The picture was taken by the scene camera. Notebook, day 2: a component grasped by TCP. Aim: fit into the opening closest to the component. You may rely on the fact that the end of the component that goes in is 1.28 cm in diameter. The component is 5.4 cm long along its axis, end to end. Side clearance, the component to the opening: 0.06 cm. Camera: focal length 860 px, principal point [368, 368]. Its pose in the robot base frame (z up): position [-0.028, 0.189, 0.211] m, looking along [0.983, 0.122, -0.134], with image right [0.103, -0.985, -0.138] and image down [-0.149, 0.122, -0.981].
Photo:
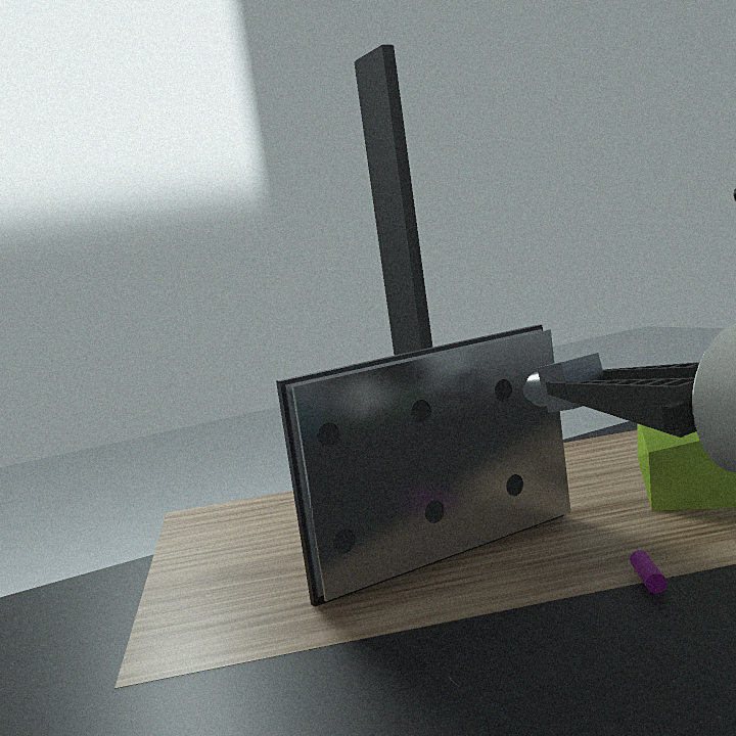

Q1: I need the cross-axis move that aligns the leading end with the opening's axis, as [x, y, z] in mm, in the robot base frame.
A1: [0.1, -0.1, -1.7]

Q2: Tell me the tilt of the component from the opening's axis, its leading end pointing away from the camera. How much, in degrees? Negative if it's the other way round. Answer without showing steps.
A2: 5

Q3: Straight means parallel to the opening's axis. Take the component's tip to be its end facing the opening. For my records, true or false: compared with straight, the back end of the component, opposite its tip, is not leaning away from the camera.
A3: True

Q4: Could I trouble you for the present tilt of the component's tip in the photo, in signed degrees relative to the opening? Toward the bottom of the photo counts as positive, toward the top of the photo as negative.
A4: +10°

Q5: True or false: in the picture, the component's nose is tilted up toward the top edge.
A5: False

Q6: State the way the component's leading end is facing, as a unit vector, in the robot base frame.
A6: [0.81, 0.55, -0.19]

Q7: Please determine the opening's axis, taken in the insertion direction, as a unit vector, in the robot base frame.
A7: [0.80, 0.60, 0.00]
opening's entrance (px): [503, 390]
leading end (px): [530, 390]
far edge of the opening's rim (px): [511, 391]
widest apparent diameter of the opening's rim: 21 px
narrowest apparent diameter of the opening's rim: 16 px
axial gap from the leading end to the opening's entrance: 28.0 mm
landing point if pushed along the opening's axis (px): [503, 388]
